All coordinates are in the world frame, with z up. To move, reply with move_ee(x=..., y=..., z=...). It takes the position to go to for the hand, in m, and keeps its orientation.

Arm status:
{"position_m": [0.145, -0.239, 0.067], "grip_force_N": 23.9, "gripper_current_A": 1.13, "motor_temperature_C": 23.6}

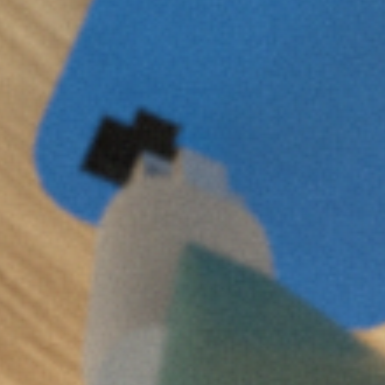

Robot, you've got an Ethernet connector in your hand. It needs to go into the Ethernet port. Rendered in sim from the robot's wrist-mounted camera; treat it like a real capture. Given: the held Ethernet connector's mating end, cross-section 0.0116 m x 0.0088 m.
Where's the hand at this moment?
[0.145, -0.239, 0.067]
